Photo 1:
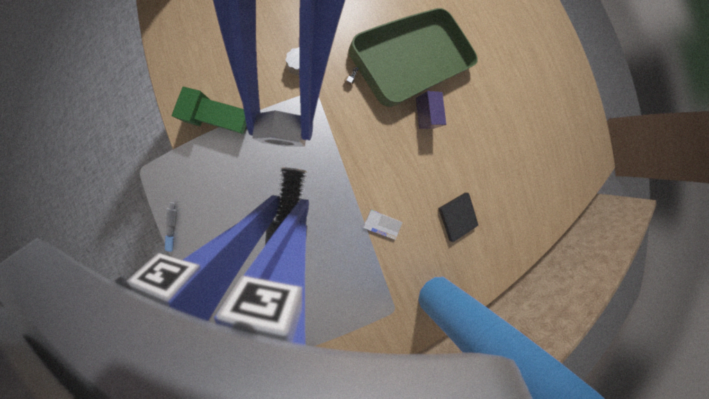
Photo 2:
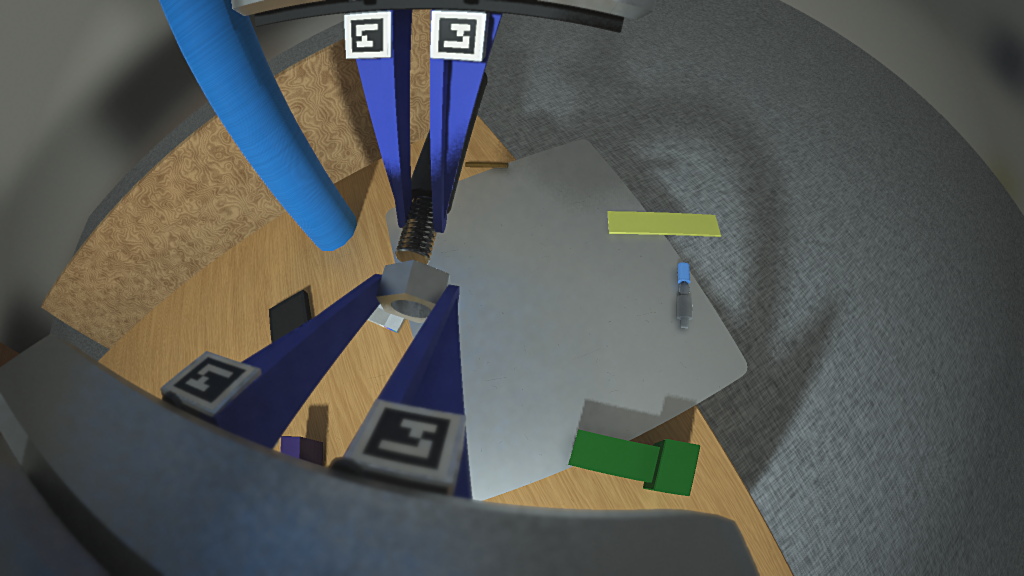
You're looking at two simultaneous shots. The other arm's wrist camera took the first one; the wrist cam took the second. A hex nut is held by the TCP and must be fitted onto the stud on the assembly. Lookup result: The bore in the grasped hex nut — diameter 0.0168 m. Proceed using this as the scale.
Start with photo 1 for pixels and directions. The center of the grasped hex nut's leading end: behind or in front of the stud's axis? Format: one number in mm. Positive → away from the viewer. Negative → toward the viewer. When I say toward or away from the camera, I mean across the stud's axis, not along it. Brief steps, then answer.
Photo 1: leading end at [279, 142], stud at [293, 169]
Photo 2: leading end at [419, 278], stud at [411, 259]
Let g be the gap along the axis, d the offset away from photo 1's camera, and s the offset to the right in photo 1
s ≈ -10.2 mm
In photo 1 it looks 13.1 mm out along the axis: 1.0 g - 0.09 d = 13.1
In photo 2 it looks 4.8 mm across the axis (right is positive): 0.53 d - 0.85 s = 4.8
Solving: g = 12.4 mm, d = -7.3 mm
=> -7.3
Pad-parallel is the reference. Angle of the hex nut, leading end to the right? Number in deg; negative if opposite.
1
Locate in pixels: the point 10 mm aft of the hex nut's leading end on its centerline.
[282, 124]
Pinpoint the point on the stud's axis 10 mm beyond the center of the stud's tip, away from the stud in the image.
[296, 151]
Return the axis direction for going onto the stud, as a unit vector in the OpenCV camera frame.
[-0.13, 0.99, 0.00]
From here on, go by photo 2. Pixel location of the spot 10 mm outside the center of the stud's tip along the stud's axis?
[406, 279]
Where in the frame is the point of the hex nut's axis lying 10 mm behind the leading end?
[413, 300]
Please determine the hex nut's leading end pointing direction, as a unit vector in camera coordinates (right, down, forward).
[0.11, -0.89, 0.44]
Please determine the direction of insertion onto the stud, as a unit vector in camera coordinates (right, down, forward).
[0.12, -0.91, 0.40]
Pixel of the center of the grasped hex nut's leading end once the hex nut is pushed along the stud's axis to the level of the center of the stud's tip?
[426, 250]
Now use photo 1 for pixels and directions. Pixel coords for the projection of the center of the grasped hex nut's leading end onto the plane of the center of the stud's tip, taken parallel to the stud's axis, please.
[275, 165]
